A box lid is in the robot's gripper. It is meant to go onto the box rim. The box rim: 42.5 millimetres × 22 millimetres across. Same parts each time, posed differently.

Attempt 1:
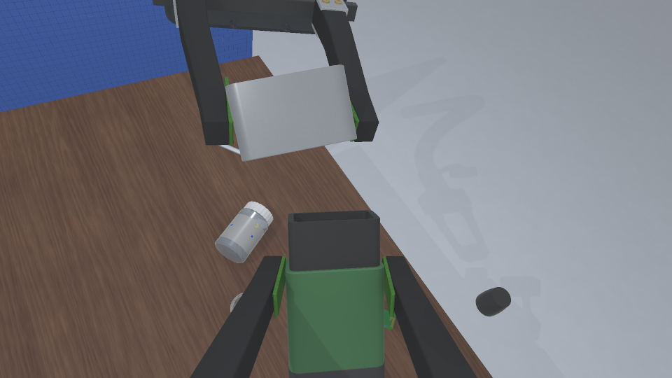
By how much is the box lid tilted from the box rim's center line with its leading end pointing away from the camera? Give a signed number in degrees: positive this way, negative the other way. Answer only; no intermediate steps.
0

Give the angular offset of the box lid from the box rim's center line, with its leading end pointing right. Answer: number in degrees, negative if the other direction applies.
10

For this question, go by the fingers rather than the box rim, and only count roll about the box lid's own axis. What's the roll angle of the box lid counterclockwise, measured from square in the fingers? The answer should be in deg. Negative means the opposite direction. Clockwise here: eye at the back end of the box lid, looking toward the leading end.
-12
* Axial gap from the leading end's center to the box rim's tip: 32.2 mm

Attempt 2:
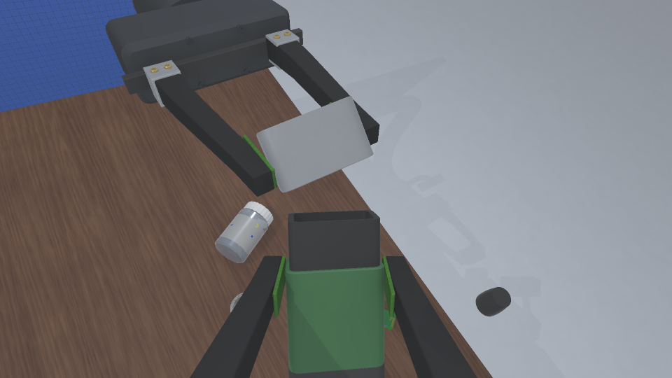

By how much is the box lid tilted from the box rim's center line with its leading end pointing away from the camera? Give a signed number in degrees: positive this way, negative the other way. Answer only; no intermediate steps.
2

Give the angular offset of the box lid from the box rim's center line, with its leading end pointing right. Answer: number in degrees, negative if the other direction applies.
21

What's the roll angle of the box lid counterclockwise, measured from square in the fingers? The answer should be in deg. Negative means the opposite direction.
-14
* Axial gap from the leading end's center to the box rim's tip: 20.3 mm
